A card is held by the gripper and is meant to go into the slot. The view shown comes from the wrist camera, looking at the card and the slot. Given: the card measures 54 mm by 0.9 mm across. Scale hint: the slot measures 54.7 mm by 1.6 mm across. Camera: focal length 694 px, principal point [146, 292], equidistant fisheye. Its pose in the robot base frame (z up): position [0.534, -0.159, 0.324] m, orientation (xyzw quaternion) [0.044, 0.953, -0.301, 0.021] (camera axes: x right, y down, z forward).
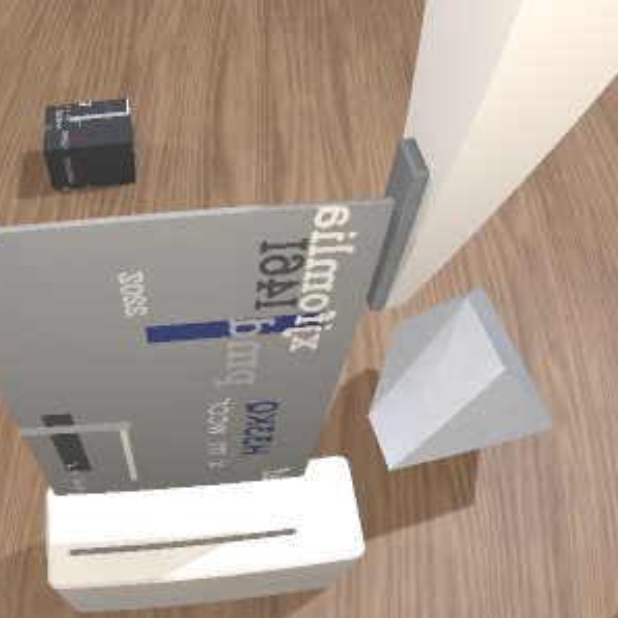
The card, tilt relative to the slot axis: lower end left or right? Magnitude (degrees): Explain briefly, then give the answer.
Lower end at [179, 486]
50 mm back along its center line: [170, 374]
If it were straight, that would be at [171, 379]
The difference has a component of 0.5 px left
At about 6.6 px/mm, that's 0.5 / 6.6 = 0.1 mm
Its rear end leans asin(0.1 / 50) = 0° that way
Answer: 0°

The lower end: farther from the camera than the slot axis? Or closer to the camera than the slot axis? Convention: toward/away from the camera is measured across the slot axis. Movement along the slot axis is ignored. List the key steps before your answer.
Lower end at [179, 486], slot at [182, 543]
Gap along the axis ≈ 20.6 mm
Pushed straight in, it lands at [181, 513]
Its miss has a component of 30.6 px farther from the camera
Scale that way ≈ 3.94 px/mm
Offset = 30.6 / 3.94 = 7.8 mm
Answer: farther

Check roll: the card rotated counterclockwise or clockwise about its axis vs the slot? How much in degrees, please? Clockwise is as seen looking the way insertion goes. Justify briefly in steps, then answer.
Across its lower end, its midline runs from [61, 493] to [297, 475]
Matched to the slot, that would run from [61, 495] to [296, 473]
So it's rolled about 1° clockwise
Answer: clockwise, 1°

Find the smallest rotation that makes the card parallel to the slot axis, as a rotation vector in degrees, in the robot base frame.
[-1, 0, 0]

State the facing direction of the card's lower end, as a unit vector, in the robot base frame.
[0.00, 0.02, -1.00]

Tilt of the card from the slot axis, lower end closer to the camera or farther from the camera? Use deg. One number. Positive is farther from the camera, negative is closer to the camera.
-1

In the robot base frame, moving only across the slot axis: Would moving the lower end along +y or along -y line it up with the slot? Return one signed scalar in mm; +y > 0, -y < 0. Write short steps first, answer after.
Move right ≈ -0.2 mm, along [-1.00, 0.02, 0.00]
Move farther from the camera ≈ -7.8 mm, along [-0.02, -1.00, 0.00]
y: -0.2 × 0.02 + -7.8 × -1.0 = 7.8 mm
Answer: +7.8

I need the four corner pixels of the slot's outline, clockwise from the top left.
[72, 549], [292, 528], [293, 534], [72, 555]

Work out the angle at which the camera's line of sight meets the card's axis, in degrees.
20°

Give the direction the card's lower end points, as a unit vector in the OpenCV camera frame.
[0.07, 0.58, 0.81]

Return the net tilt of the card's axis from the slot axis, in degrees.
1°
